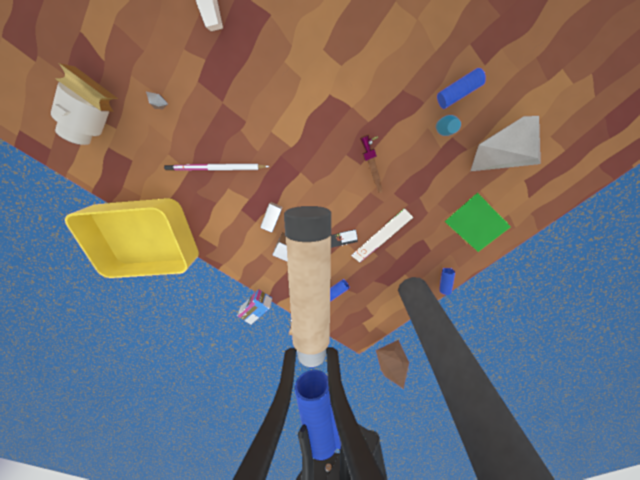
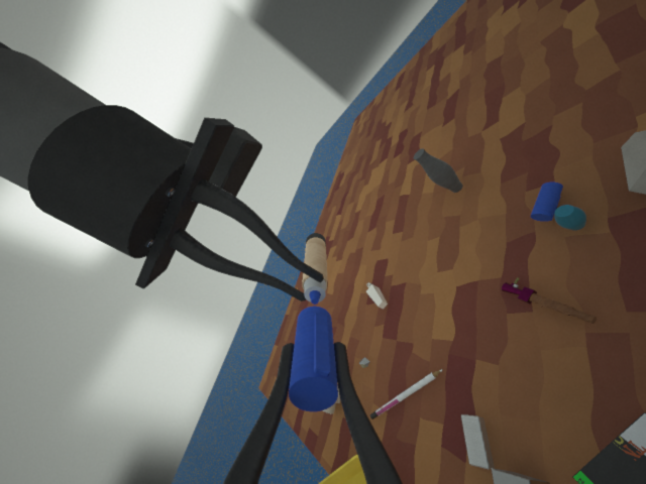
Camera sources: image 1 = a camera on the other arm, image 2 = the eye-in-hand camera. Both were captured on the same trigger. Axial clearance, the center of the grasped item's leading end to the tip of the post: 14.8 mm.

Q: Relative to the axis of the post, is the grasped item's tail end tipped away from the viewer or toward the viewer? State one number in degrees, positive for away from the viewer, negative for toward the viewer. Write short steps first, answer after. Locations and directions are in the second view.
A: If it were straight, the grasped item would be seen about 47° from end-on
It's seen about 39° from end-on
Its tail end leans 47 - 39 = 8° toward the viewer, so its leading end points away from the viewer
=> -8
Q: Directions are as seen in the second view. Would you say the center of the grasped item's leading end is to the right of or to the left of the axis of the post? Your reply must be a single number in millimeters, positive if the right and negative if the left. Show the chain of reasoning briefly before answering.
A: Leading end at (314, 320), post at (314, 301)
Gap along the axis ≈ 14.8 mm
Pushed straight on, it lands at (314, 301)
Its miss has a component of 0.0 px to the right
Scale that way ≈ 1.62 px/mm
Offset = 0.0 / 1.62 = 0.0 mm
=> 0.0
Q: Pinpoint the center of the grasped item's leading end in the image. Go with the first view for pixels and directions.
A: (312, 384)
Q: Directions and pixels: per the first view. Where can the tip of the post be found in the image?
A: (311, 364)
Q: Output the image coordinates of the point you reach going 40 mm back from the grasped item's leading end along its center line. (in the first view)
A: (321, 435)
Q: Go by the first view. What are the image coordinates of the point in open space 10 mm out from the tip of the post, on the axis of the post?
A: (312, 378)
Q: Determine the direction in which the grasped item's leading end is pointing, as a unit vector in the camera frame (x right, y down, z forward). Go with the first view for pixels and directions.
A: [-0.12, -0.95, -0.30]
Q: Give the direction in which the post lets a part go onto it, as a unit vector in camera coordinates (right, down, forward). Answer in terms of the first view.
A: [-0.01, -0.93, -0.37]
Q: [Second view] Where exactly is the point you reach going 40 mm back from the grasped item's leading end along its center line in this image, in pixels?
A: (313, 386)
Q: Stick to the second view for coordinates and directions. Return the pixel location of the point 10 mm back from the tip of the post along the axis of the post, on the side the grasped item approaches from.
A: (314, 313)
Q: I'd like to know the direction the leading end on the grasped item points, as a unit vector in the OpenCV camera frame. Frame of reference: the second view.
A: [-0.01, -0.35, 0.94]
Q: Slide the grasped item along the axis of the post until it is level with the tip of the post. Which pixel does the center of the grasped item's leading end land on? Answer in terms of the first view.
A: (311, 364)
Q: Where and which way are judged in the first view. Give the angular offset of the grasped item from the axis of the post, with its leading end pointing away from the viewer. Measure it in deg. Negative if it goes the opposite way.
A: 4
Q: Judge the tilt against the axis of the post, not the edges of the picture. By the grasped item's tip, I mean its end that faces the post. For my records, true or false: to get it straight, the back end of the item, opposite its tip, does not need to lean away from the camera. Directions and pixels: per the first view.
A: False
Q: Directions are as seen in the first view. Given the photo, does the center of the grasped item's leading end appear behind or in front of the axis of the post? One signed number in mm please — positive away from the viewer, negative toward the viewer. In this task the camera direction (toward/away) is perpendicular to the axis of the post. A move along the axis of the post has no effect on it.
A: 0.1
